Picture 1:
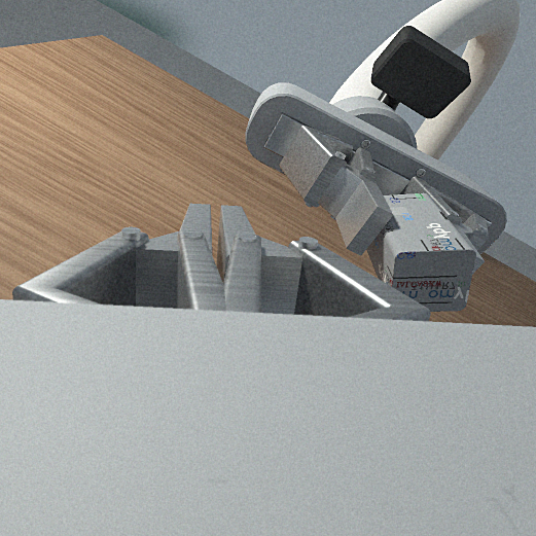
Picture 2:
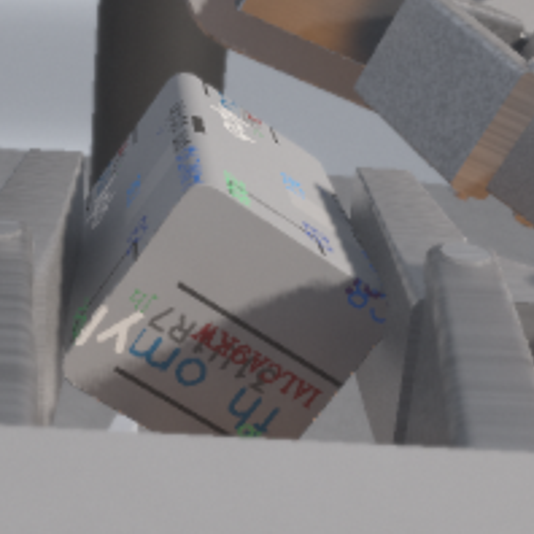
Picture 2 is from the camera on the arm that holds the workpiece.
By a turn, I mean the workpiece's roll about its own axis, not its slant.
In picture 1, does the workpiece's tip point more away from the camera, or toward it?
toward
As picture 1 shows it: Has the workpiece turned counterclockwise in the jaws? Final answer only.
yes
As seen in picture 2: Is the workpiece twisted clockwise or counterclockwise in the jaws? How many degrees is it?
32 degrees clockwise
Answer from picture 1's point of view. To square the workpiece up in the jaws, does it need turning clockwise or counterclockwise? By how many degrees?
32 degrees clockwise
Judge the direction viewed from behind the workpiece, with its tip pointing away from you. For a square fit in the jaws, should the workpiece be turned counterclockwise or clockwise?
counterclockwise
